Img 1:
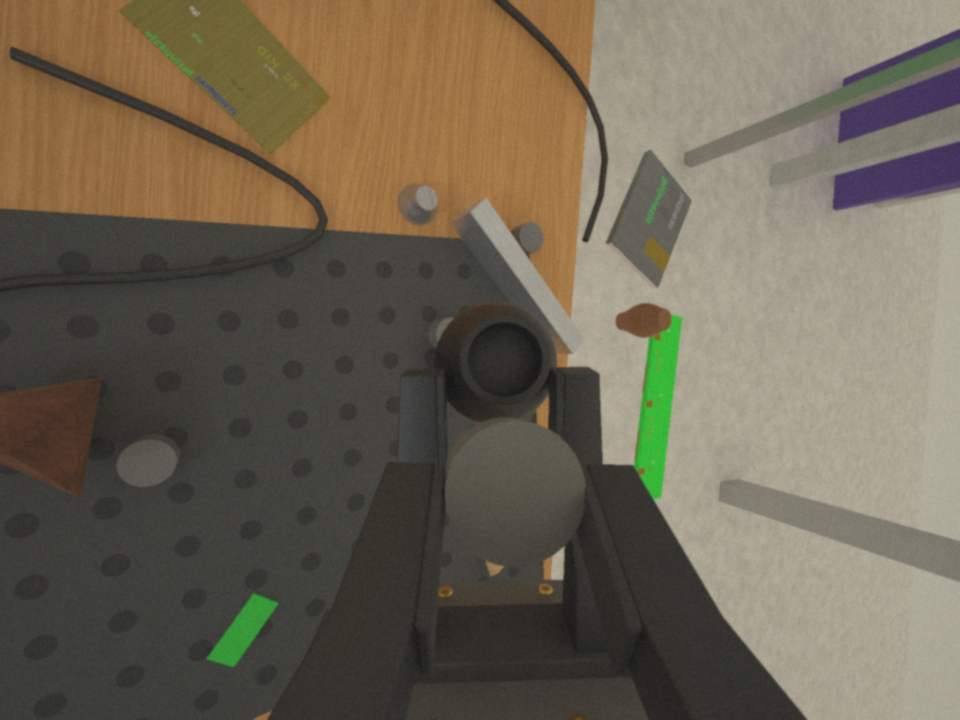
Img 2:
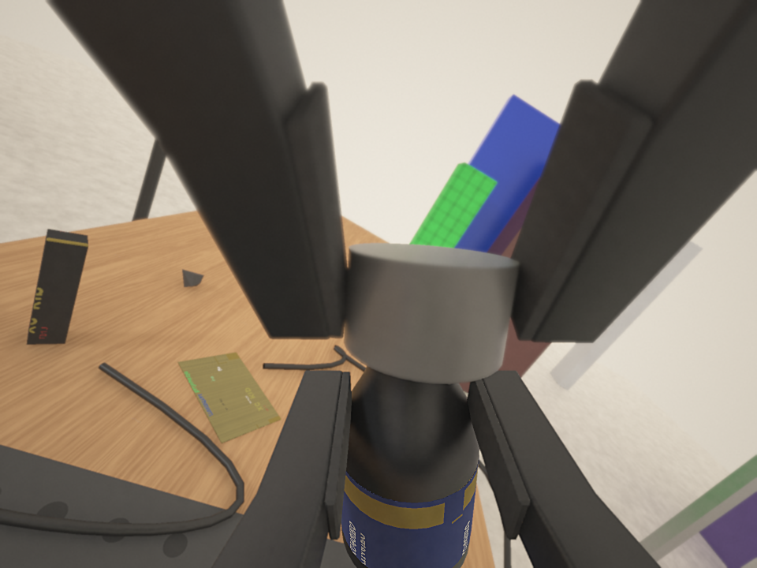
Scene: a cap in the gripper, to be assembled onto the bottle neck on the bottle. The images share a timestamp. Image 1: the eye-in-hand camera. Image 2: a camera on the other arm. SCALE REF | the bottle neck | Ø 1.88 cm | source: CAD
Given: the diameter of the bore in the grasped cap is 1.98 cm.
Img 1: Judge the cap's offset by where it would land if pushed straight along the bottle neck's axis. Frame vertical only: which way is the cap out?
Toward the bottom

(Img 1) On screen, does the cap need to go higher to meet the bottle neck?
Yes

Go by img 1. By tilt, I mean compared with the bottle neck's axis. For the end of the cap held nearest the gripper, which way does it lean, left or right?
right

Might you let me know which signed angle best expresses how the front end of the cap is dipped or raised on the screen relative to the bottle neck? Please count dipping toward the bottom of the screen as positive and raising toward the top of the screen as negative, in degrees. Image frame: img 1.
+4.0°

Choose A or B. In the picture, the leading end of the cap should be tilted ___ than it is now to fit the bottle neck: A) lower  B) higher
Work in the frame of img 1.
B
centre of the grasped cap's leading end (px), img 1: (503, 477)
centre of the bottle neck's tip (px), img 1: (505, 359)
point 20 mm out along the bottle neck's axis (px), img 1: (515, 355)
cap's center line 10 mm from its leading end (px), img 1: (512, 487)
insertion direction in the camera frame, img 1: [-0.02, 0.03, 1.00]
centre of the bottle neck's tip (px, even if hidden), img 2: (411, 301)
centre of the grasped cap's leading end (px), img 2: (421, 344)
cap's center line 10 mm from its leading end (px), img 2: (427, 281)
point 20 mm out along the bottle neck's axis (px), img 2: (414, 210)
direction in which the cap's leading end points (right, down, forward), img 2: [-0.07, 0.97, 0.21]
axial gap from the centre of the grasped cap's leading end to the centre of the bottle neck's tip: 1 mm
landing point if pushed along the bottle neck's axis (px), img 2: (420, 352)
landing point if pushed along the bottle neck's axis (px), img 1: (503, 475)
